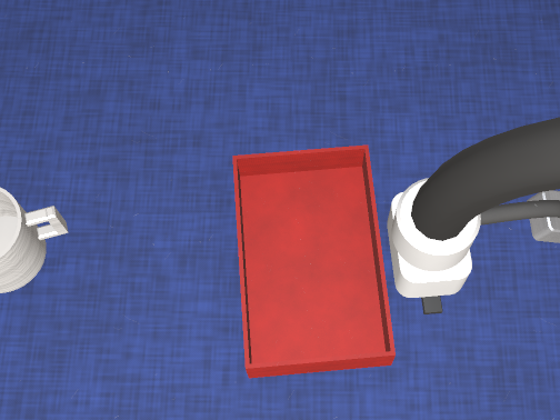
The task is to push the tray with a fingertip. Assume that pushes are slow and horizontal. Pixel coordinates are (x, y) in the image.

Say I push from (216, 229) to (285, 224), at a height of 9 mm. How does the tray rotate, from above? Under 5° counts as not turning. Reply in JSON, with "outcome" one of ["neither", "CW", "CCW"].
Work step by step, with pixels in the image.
In the image, it goes mostly right.
The center of mass is at (310, 260).
The push's line passes above the center of mass.
Pushing right, above the center of mass, turns it clockwise.
Answer: {"outcome": "CW"}
